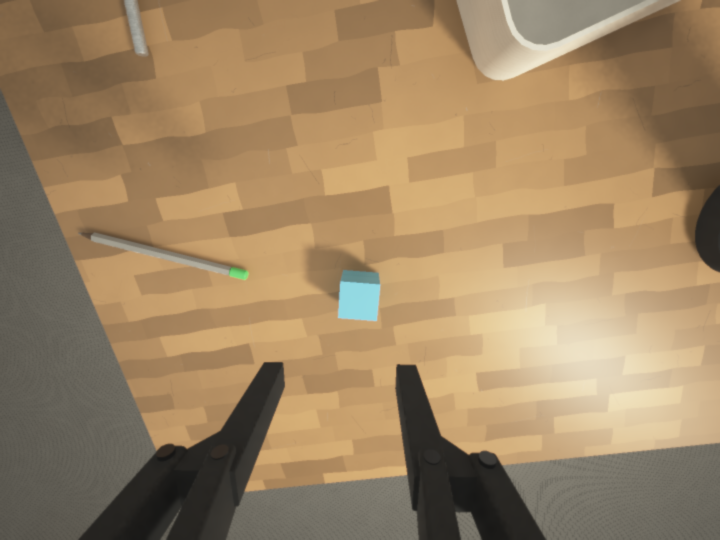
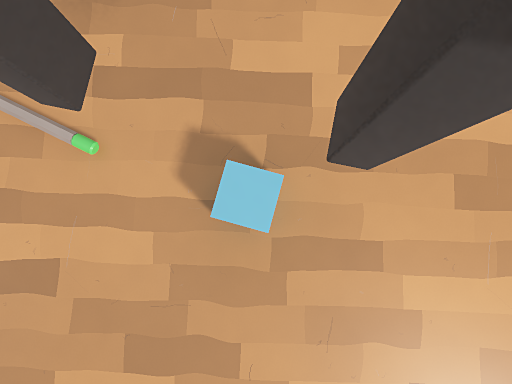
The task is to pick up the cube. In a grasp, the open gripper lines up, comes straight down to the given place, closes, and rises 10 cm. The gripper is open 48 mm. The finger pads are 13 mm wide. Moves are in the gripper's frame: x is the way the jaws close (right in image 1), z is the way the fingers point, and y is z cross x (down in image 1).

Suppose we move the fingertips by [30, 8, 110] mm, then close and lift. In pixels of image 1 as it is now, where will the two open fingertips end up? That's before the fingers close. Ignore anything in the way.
[358, 297] and [421, 298]

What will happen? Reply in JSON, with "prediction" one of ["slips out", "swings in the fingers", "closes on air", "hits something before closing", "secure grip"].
{"prediction": "hits something before closing"}

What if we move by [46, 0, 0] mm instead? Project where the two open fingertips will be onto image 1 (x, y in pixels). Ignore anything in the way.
[391, 377] and [503, 379]

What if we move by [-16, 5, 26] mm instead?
[266, 352] and [359, 354]
